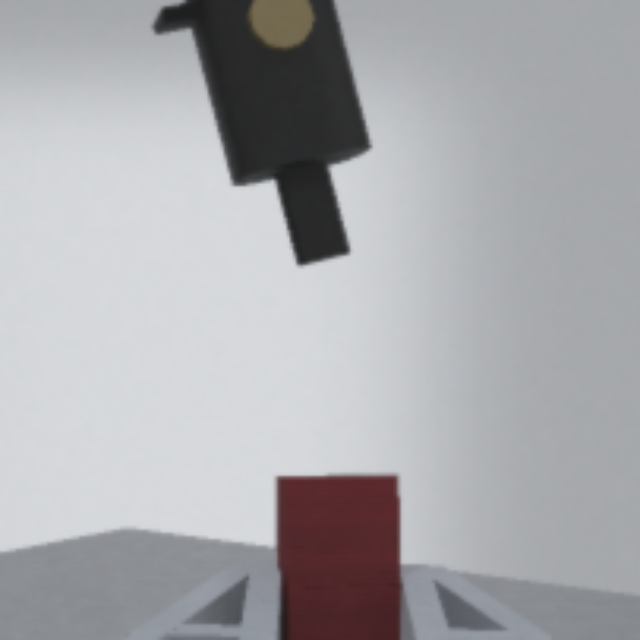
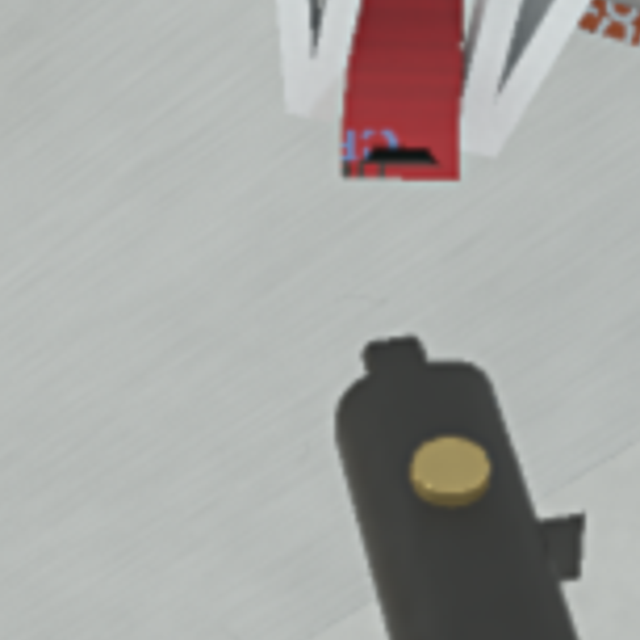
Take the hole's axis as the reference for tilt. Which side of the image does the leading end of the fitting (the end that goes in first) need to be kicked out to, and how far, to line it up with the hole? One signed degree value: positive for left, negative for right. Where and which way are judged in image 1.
13.6°

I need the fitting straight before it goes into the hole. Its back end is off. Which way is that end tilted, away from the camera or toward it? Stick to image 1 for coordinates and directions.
Toward the camera.

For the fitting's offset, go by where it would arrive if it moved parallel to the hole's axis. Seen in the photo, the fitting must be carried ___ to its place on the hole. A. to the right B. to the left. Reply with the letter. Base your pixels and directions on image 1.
A

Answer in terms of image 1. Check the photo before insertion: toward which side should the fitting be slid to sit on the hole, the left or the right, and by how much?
The right, 0.7 mm

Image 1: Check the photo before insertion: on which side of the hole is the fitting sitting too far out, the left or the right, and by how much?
The left, 0.7 mm

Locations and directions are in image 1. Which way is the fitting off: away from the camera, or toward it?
away

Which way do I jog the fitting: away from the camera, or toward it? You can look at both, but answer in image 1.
toward
